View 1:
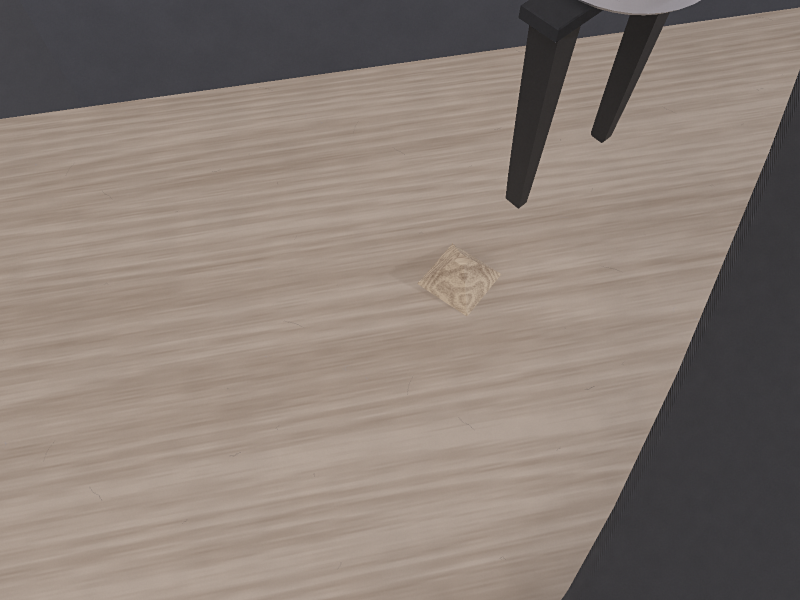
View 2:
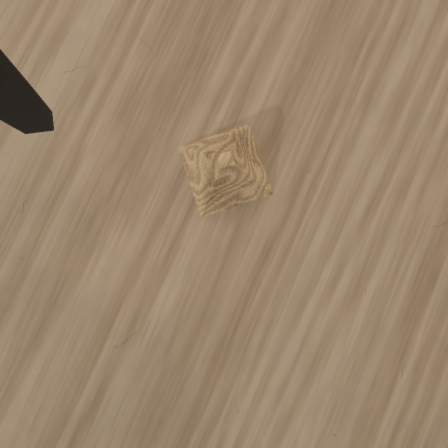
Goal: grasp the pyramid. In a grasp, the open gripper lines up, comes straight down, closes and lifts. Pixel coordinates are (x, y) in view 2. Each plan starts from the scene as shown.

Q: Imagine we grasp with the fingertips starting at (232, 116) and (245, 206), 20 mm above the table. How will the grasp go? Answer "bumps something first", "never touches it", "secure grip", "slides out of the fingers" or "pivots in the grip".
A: slides out of the fingers

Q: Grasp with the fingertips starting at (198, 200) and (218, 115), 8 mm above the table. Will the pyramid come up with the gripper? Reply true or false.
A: false

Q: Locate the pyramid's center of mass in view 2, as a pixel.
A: (225, 167)
